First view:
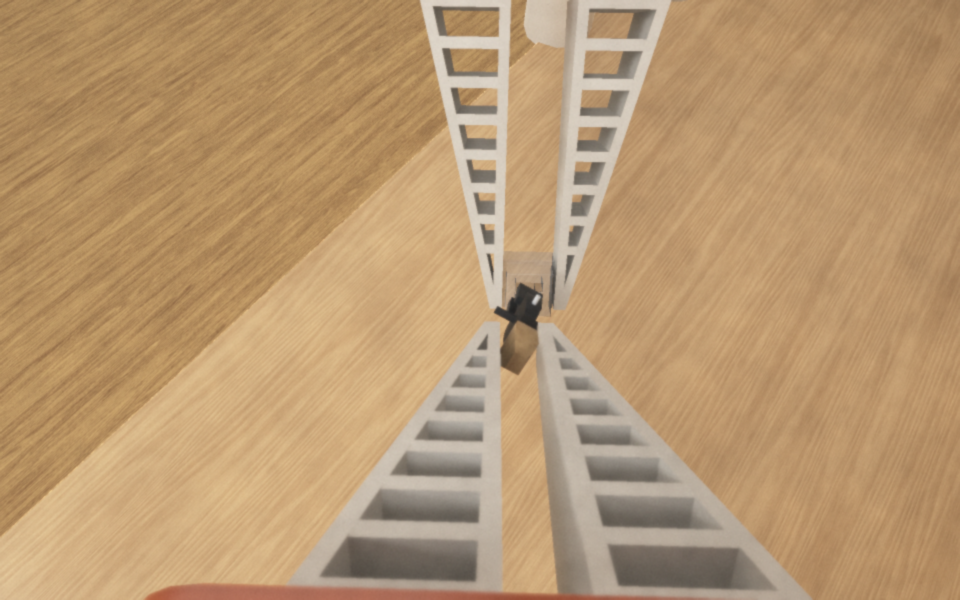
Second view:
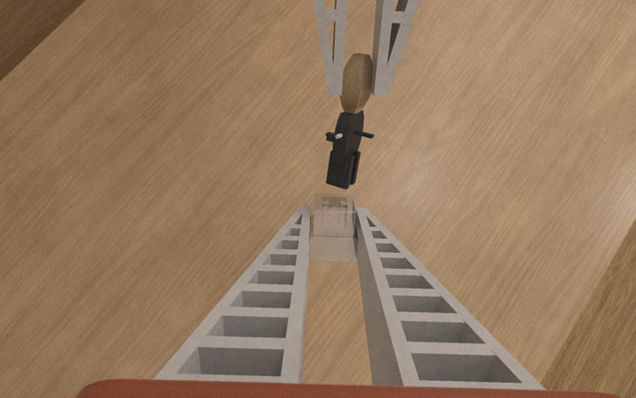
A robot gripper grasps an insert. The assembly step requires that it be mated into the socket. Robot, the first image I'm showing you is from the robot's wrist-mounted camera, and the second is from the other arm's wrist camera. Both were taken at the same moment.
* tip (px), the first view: [525, 298]
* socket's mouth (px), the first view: [529, 295]
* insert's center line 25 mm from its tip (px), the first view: [521, 326]
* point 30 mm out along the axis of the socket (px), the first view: [533, 328]
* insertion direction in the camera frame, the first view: [0.02, -0.38, 0.92]
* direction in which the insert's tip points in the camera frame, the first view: [0.12, -0.38, 0.92]
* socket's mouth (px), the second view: [334, 201]
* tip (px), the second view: [340, 183]
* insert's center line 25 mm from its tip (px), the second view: [350, 123]
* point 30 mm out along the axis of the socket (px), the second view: [338, 133]
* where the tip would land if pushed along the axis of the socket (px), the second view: [339, 204]
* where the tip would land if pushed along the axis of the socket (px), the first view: [524, 288]

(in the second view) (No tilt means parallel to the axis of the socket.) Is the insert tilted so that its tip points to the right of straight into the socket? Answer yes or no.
no

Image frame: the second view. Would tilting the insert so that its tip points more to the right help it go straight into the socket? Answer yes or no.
yes

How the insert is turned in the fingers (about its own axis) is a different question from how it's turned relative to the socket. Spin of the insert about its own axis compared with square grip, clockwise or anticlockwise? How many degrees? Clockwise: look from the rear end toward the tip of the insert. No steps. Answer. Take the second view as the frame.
27.0° clockwise

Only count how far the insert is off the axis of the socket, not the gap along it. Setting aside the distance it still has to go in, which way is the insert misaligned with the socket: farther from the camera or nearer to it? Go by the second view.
Nearer

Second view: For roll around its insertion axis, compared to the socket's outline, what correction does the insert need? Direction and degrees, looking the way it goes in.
Counterclockwise 27.0°

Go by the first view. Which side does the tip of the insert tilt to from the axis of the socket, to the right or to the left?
right
